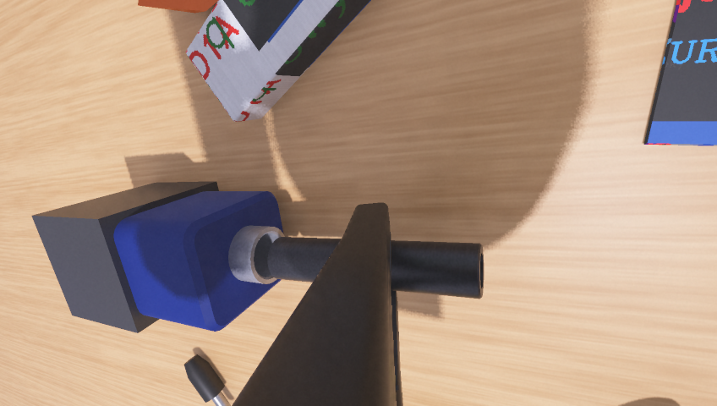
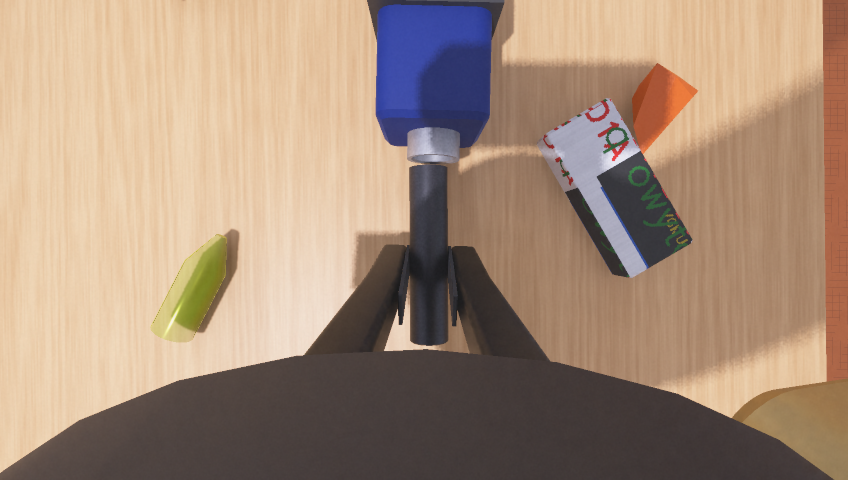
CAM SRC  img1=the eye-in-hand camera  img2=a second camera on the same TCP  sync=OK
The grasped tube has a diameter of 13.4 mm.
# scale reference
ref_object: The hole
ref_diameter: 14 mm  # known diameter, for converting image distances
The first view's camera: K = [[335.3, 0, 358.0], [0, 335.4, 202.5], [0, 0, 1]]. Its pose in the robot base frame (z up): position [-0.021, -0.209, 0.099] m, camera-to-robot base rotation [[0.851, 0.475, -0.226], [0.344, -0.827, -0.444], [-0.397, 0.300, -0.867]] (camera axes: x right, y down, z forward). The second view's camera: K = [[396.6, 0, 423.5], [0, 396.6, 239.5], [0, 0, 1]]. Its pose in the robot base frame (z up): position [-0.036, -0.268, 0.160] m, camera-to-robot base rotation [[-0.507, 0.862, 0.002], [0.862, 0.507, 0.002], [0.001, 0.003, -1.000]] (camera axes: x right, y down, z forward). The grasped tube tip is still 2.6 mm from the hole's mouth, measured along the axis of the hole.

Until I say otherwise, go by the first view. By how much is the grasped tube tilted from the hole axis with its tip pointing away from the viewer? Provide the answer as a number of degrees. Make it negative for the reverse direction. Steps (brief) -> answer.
If it were straight, the grasped tube would be seen about 53° from end-on
It's seen about 53° from end-on
Its back end leans 53 - 53 = 0°
=> 0
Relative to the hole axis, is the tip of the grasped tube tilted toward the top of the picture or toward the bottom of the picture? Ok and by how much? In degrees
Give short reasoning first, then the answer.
Tip at (281, 257)
50 mm back along its center line: (438, 268)
If it were straight, that would be at (439, 273)
The difference has a component of 5.0 px toward the top of the picture
At about 3.94 px/mm, that's 5.0 / 3.94 = 1.3 mm
Its back end leans asin(1.3 / 50) = 1° that way, so its tip points toward the bottom of the picture
=> down, 1 deg
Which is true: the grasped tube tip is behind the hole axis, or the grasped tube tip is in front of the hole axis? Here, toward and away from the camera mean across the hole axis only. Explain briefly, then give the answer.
The first view: tip at (281, 257), hole at (270, 255)
The second view: tip at (428, 168), hole at (433, 159)
Let g be the gap along the axis, d the offset away from the first view's camera, and s the offset downward in the first view
s ≈ 0.5 mm
In the first view it looks 3.5 mm out along the axis: 0.78 g + 0.62 d = 3.5
In the second view it looks 2.9 mm out along the axis: 0.98 g + 0.17 d - 0.1 s = 2.9
Solving: g = 2.6 mm, d = 2.4 mm
=> behind
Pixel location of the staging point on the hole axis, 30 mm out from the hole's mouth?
(356, 263)
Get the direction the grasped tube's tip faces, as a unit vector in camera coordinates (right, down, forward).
[-0.91, 0.02, 0.42]
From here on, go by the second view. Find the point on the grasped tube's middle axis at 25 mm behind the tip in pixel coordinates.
(428, 239)
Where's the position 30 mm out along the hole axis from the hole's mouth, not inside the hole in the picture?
(431, 246)
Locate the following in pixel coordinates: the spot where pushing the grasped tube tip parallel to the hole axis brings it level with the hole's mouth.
(428, 160)
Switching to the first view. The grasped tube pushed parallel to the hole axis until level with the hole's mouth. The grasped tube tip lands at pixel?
(274, 257)
